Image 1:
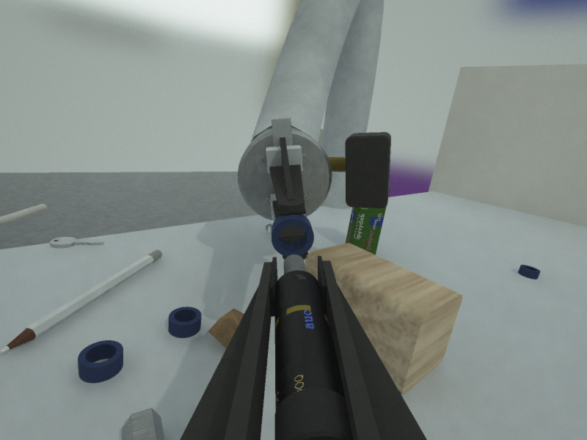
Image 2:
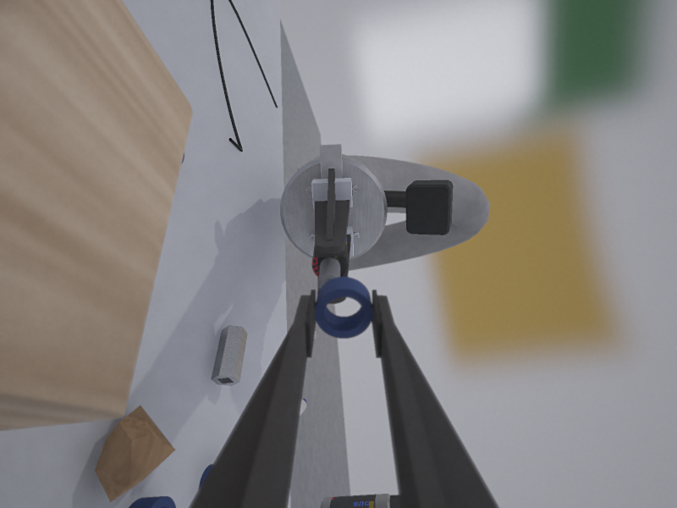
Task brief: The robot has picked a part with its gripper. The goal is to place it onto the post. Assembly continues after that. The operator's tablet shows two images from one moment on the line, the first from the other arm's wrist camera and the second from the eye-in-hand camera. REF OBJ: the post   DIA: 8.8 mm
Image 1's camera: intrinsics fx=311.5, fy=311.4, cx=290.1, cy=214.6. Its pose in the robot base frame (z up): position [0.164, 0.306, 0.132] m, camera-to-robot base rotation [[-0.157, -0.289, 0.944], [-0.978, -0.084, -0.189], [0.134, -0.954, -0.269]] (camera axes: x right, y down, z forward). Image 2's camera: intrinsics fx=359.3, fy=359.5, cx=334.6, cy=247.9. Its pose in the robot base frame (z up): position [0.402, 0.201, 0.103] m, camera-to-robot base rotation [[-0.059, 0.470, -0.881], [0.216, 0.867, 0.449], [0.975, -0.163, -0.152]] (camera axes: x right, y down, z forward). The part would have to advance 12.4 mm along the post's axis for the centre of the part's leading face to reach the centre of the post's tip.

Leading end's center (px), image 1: [292, 238]
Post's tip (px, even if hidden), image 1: [293, 262]
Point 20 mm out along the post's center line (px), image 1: [291, 242]
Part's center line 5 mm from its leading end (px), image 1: [292, 234]
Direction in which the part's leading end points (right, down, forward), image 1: [0.05, 0.33, -0.94]
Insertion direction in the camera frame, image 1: [0.05, 0.35, -0.93]
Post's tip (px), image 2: [329, 286]
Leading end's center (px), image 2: [343, 300]
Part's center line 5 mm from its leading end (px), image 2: [343, 307]
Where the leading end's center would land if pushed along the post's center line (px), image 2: [343, 284]
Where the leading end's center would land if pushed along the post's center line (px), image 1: [294, 250]
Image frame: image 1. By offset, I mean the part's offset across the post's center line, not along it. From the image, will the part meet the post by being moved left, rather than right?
Yes
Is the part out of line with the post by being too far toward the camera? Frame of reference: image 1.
Yes
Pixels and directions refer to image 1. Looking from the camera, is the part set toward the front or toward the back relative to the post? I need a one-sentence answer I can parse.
It is set toward the front.
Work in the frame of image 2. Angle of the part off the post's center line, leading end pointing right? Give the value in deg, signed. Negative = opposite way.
1
